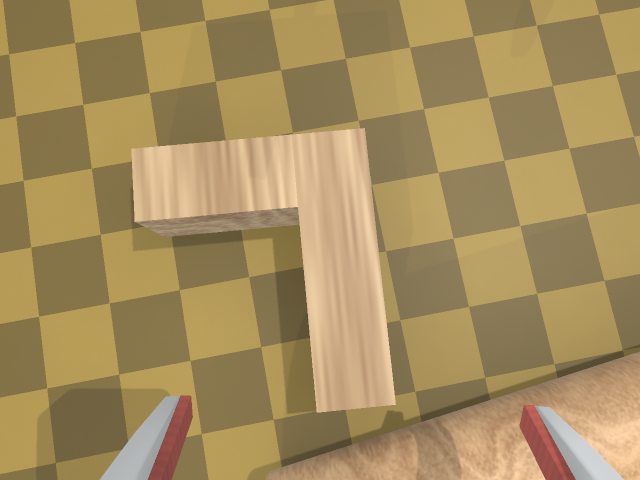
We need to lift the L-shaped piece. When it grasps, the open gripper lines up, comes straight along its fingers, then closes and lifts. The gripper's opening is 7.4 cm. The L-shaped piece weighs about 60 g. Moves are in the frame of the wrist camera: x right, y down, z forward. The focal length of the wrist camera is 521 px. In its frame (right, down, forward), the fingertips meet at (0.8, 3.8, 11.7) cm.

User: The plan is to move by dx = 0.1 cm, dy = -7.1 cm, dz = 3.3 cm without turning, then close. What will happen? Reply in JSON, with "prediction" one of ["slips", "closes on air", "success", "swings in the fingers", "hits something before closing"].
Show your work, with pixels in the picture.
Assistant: Open fingertips: (223, 123) and (479, 131)
Their height above the table: 4.5 cm
Way in: clear.
Between the pads: nothing. They close 1.4 cm short of it.
Answer: {"prediction": "closes on air"}

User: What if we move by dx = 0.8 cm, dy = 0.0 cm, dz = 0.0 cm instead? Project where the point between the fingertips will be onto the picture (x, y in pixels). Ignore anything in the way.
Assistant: (391, 410)

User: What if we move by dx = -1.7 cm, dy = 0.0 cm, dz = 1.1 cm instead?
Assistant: (283, 395)

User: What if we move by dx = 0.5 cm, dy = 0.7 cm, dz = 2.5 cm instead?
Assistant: (369, 405)

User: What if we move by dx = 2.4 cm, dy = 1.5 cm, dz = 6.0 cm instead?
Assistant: (414, 395)

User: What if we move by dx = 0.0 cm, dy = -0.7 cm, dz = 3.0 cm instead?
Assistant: (349, 350)

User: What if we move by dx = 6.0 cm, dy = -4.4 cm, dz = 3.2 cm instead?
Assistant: (559, 220)

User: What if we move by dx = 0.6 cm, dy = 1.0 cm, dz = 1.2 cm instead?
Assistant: (379, 435)
